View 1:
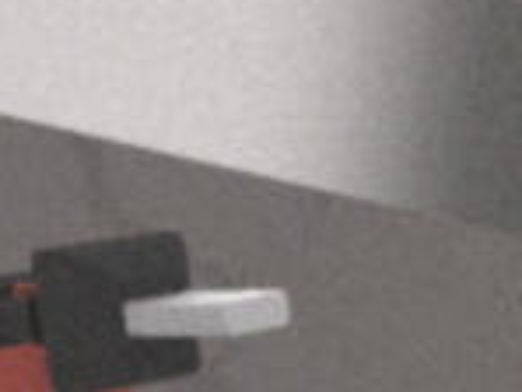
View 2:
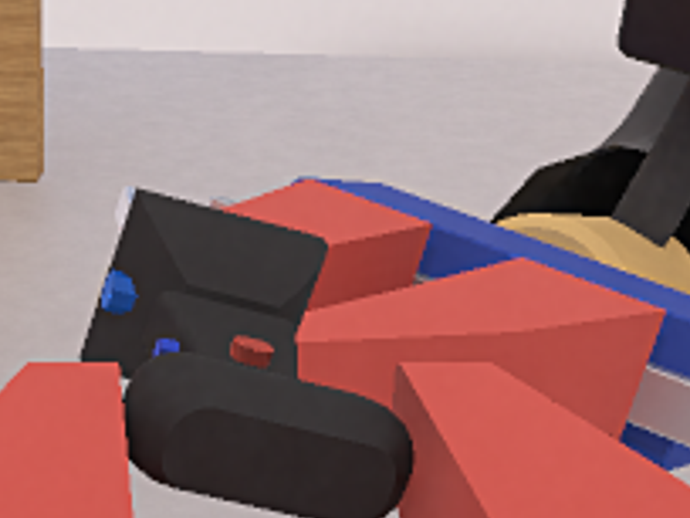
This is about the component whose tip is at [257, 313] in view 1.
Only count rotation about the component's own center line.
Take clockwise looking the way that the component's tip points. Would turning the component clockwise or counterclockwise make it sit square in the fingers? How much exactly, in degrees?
Counterclockwise, 17°
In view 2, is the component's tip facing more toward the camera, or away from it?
Away
